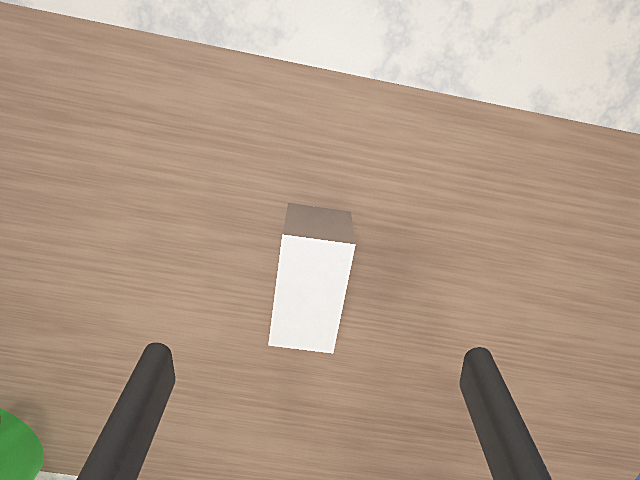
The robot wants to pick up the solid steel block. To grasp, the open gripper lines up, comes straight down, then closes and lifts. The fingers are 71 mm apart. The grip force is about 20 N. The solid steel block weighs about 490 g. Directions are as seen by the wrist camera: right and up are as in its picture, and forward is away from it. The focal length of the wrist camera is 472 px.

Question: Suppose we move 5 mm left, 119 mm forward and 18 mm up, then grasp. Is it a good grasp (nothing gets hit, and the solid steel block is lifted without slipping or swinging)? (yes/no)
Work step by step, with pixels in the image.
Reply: Open fingertips: (236, 264) and (378, 266)
Their height above the table: 5 mm
Way in: clear.
The fingers overlap it by 31 mm from their tips.
Width at the pads: 31 mm
Once gripped, the pads press on it about 5° from head-on.
Weight: about 490 g
Center of mass: (310, 277), 1 mm horizontally from the middle of where it's gripped
The pads can hold that.
Answer: yes

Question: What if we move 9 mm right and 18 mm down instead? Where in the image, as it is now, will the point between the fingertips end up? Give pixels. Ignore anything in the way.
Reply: (354, 437)

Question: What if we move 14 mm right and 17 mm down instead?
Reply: (375, 433)

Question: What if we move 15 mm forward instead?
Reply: (317, 352)
